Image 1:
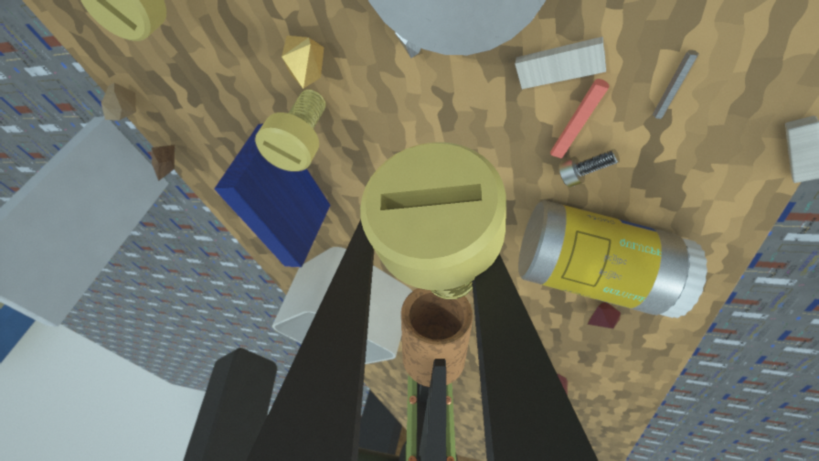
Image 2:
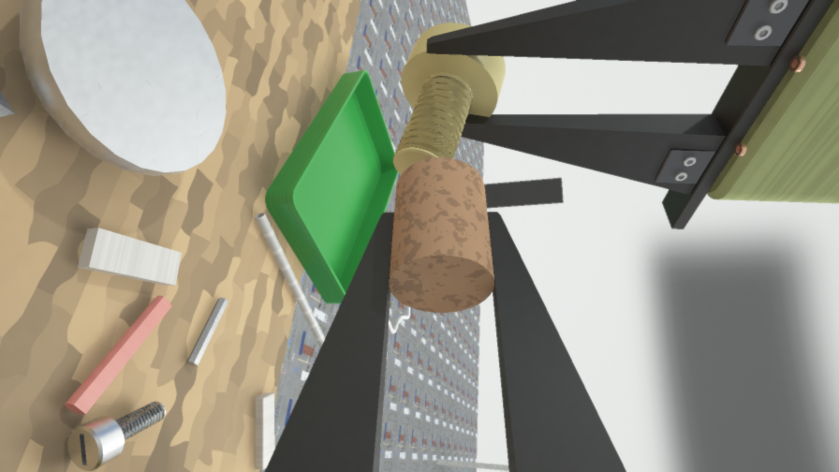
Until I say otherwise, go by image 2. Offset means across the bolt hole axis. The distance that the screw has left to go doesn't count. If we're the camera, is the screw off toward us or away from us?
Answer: away from us

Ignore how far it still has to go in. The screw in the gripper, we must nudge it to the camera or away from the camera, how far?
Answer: To the camera, 4.9 mm.

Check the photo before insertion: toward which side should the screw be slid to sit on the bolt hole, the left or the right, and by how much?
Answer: The right, 6.8 mm

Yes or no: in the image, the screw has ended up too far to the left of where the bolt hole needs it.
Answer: Yes

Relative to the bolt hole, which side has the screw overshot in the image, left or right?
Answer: Left

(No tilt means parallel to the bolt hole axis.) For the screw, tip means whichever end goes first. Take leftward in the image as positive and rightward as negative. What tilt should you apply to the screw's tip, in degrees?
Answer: -16°

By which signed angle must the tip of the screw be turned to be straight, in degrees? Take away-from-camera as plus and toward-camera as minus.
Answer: -10°
